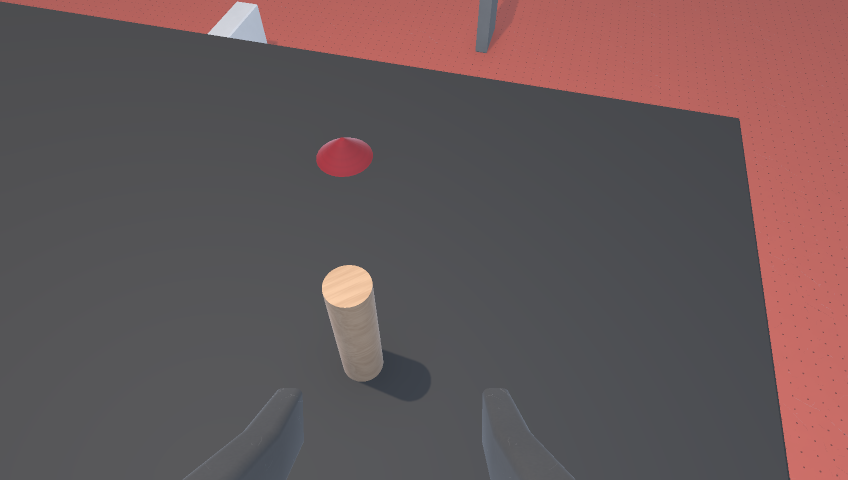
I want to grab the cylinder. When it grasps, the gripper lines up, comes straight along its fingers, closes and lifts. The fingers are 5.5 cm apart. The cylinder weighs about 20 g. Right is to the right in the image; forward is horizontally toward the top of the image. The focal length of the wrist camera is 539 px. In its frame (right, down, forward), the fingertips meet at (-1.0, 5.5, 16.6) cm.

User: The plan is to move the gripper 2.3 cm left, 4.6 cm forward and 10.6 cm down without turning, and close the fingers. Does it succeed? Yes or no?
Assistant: No

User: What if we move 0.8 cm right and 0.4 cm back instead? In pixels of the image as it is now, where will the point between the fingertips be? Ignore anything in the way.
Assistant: (419, 431)

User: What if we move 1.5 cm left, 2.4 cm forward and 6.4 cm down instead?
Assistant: (366, 412)

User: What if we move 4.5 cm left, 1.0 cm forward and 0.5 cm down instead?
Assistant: (257, 392)

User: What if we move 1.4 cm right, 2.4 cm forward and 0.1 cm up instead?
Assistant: (436, 344)

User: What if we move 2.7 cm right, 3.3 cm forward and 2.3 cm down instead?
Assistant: (469, 351)

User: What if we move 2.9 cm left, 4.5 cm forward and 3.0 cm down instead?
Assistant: (328, 333)

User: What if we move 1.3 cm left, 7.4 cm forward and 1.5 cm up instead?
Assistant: (363, 205)
